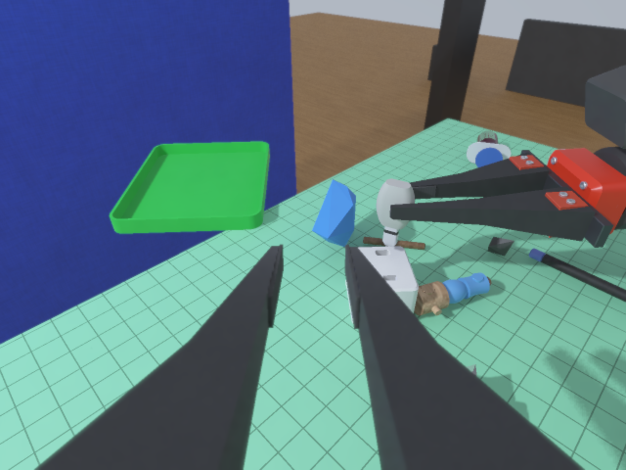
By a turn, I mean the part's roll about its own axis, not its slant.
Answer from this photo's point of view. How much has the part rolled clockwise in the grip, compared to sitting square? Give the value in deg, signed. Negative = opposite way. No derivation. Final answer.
29
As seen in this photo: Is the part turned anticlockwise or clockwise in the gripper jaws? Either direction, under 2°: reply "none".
Clockwise
